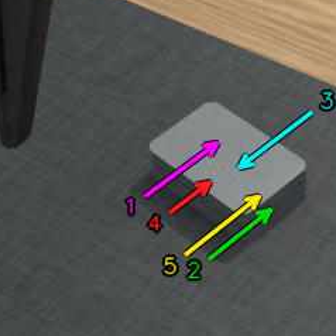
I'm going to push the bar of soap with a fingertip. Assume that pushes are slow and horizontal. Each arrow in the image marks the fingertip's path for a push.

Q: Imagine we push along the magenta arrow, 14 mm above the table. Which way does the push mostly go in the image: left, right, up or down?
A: right

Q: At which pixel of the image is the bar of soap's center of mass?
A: (228, 169)

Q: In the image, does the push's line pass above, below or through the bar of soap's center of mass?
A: Above it

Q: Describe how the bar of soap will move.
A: It slides, and turns clockwise by about 45° (seen from above).
